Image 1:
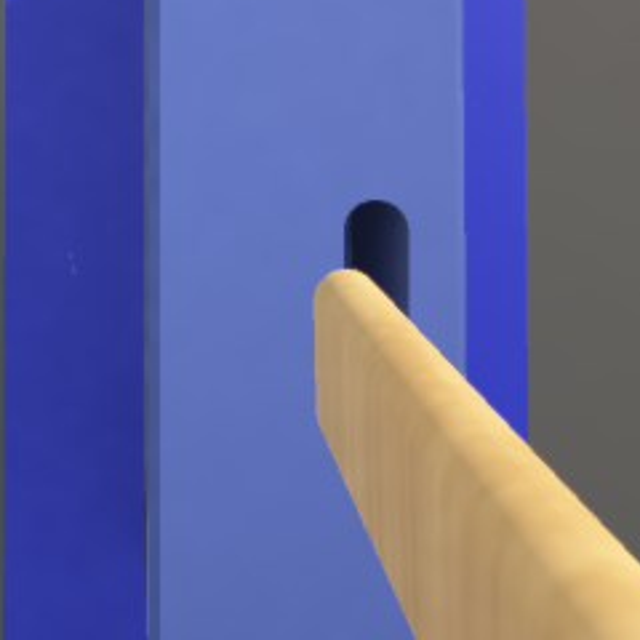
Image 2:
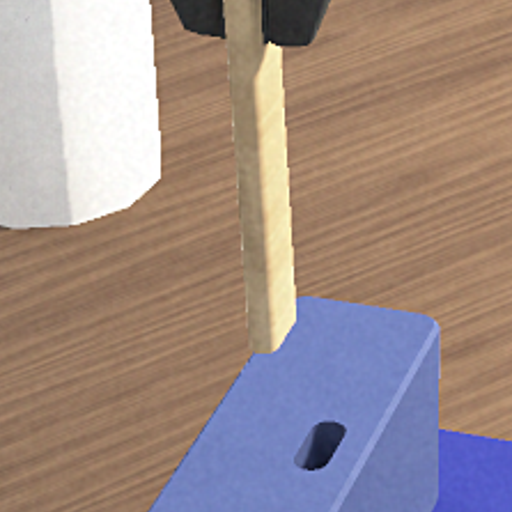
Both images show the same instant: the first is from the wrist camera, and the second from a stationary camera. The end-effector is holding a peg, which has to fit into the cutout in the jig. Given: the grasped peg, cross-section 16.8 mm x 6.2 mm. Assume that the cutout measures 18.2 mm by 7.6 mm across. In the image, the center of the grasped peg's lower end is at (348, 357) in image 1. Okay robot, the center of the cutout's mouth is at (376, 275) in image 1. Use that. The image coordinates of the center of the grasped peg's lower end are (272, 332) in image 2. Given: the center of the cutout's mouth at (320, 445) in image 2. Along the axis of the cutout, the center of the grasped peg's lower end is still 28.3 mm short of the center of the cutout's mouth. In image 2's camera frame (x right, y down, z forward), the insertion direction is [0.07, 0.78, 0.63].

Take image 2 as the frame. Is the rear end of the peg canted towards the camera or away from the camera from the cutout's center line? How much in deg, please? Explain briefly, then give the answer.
Tip at (272, 332)
50 mm back along its center line: (258, 110)
If it were straight, that would be at (262, 111)
The difference has a component of 1.1 px away from the camera
At about 2.46 px/mm, that's 1.1 / 2.46 = 0.4 mm
Its rear end leans asin(0.4 / 50) = 0° that way
Answer: 0°
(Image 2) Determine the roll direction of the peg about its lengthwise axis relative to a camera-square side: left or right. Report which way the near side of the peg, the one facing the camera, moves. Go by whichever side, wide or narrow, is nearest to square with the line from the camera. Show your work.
Across its tip, its midline runs from (258, 330) to (287, 334)
Square to the camera, that would run from (257, 333) to (287, 330)
So it's rolled about 21° left
Answer: left
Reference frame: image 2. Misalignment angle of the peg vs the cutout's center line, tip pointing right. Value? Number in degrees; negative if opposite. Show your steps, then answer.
Tip at (272, 332)
50 mm back along its center line: (258, 110)
If it were straight, that would be at (262, 111)
The difference has a component of 4.4 px left
At about 5.24 px/mm, that's 4.4 / 5.24 = 0.8 mm
Its rear end leans asin(0.8 / 50) = 1° that way, so its tip points right
Answer: 1
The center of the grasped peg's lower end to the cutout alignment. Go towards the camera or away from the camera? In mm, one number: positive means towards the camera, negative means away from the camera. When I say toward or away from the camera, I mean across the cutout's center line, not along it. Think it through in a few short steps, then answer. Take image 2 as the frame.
Image 2: tip at (272, 332), cutout at (320, 445)
Image 1: tip at (348, 357), cutout at (376, 275)
Let g be the gap along the axis, d the offset away from image 2's camera, and s the offset to the right in image 2
s ≈ -8.9 mm
In image 2 it looks 23.5 mm out along the axis: 0.81 g + 0.59 d + 0.01 s = 23.5
In image 1 it looks 3.2 mm out along the axis: 0.28 g - 0.87 d + 0.42 s = 3.2
Solving: g = 28.3 mm, d = 1.1 mm
Answer: 1.1
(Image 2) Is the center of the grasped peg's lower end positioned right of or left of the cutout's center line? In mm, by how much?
8.9 mm left
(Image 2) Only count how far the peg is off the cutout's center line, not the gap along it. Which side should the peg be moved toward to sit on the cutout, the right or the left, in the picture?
right
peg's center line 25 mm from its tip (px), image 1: (406, 448)
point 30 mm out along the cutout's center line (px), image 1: (446, 341)
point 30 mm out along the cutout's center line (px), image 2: (316, 326)
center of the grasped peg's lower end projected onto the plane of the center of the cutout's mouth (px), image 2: (277, 444)
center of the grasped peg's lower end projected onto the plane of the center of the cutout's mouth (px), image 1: (302, 292)
